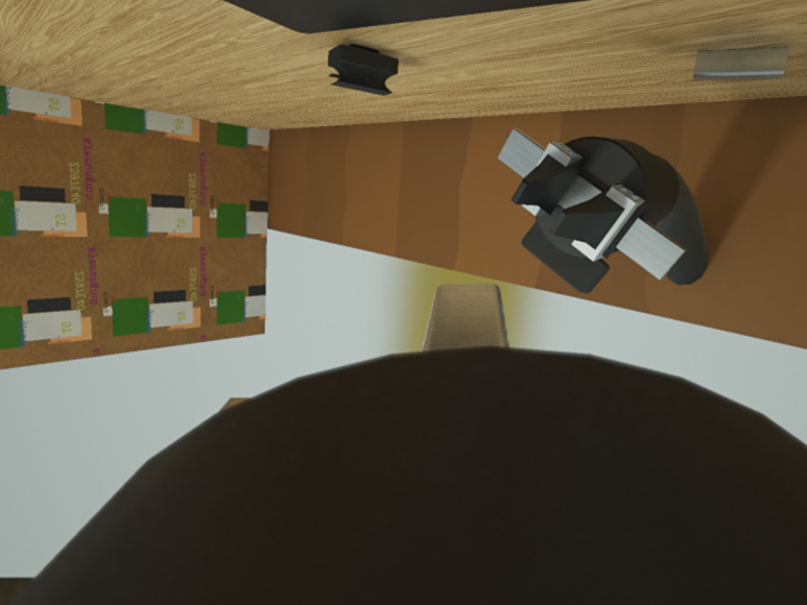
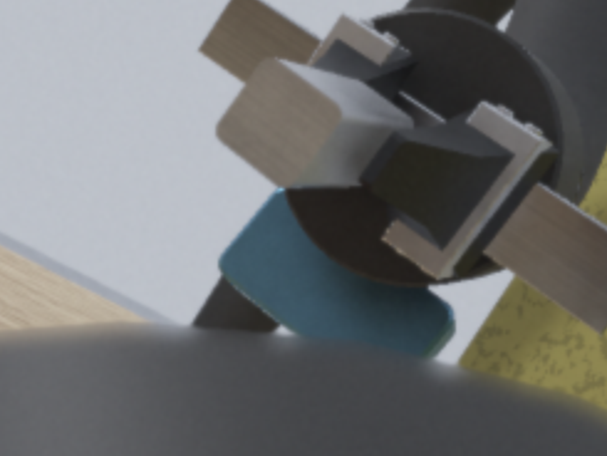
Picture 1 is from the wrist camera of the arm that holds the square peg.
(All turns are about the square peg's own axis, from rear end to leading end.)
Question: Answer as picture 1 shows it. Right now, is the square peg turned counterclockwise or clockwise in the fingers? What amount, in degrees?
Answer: Counterclockwise, 2.4 degrees

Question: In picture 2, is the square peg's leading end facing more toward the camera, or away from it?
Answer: Toward

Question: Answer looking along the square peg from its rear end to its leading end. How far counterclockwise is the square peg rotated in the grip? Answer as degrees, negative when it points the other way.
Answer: +2.4
